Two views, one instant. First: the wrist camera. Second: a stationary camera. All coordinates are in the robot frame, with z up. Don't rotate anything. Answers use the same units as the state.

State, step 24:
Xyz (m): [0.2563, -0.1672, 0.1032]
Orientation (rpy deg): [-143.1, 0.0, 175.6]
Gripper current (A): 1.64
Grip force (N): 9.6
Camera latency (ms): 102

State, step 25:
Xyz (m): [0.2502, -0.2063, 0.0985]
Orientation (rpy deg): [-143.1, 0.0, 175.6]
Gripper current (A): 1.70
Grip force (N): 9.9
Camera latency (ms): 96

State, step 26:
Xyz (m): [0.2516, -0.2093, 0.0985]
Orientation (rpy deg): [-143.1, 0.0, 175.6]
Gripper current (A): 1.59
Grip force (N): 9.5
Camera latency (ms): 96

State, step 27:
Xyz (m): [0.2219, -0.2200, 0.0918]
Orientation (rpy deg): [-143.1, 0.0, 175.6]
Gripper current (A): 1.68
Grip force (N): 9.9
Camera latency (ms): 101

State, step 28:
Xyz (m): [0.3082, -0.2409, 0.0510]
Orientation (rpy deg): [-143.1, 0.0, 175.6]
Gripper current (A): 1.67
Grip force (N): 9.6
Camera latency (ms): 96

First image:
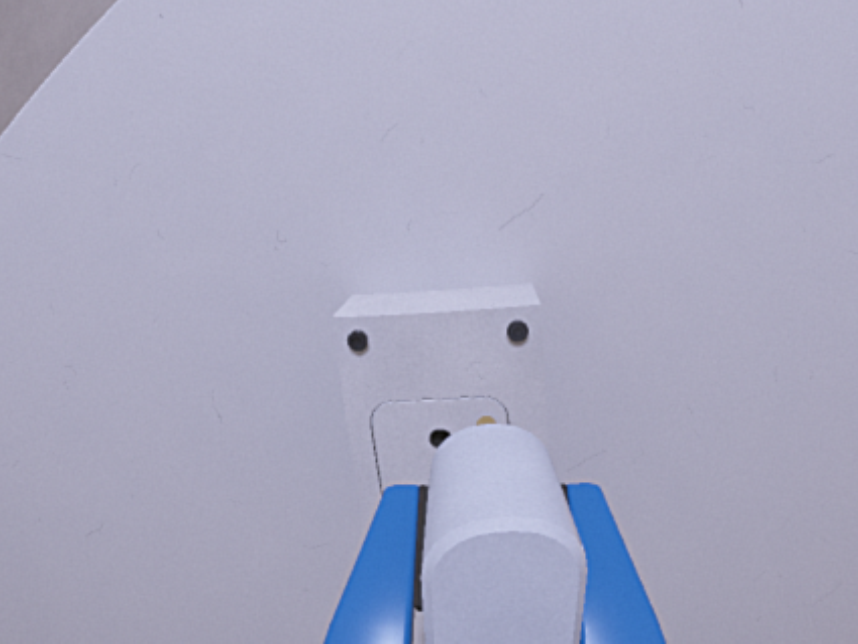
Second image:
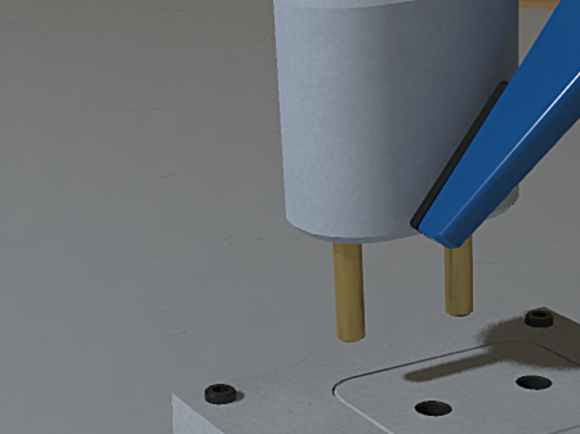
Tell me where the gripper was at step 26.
[0.2516, -0.2093, 0.0985]
